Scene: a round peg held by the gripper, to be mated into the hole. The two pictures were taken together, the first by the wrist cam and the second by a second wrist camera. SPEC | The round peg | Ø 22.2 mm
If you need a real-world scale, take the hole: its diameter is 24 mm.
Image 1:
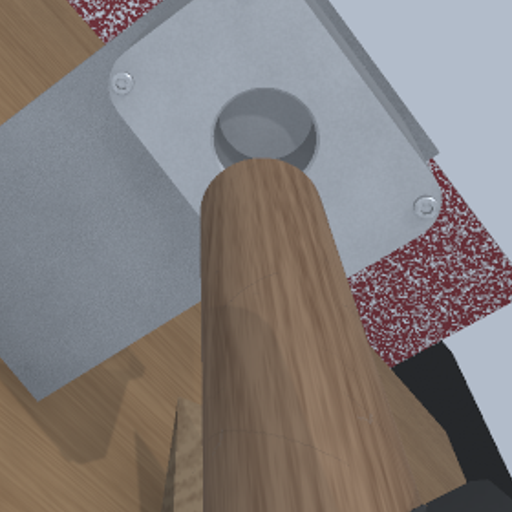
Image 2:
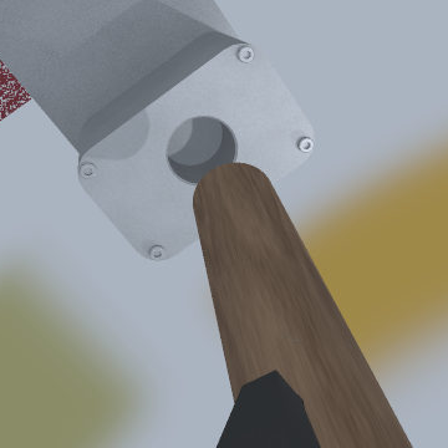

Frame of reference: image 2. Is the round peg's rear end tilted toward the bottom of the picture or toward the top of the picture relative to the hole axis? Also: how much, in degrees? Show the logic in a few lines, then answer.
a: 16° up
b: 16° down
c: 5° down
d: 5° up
Tip at [232, 197]
50 mm back along its center line: [275, 314]
If it were straight, that would be at [294, 293]
The difference has a component of 20.4 px toward the bottom of the picture
At about 4.68 px/mm, that's 20.4 / 4.68 = 4.4 mm
Its rear end leans asin(4.4 / 50) = 5° that way, so its tip points toward the top of the picture
Final answer: c
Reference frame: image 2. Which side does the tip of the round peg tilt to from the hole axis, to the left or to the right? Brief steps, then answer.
Tip at [232, 197]
50 mm back along its center line: [275, 314]
If it were straight, that would be at [294, 293]
The difference has a component of 18.1 px to the left
At about 5.11 px/mm, that's 18.1 / 5.11 = 3.5 mm
Its rear end leans asin(3.5 / 50) = 4° that way, so its tip points to the right
Final answer: Right
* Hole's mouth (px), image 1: [264, 139]
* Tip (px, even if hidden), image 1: [259, 209]
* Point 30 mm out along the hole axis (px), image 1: [262, 182]
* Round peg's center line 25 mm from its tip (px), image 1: [271, 277]
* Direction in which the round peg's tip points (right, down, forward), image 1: [0.09, -0.34, 0.94]
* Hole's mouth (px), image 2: [202, 151]
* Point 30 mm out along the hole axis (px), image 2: [220, 180]
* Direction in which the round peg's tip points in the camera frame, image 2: [-0.10, -0.37, 0.93]
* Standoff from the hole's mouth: 44.4 mm
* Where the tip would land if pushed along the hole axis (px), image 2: [202, 150]
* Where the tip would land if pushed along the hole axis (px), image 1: [263, 139]
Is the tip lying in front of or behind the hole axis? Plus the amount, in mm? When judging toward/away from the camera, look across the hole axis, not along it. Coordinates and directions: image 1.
0.0 mm
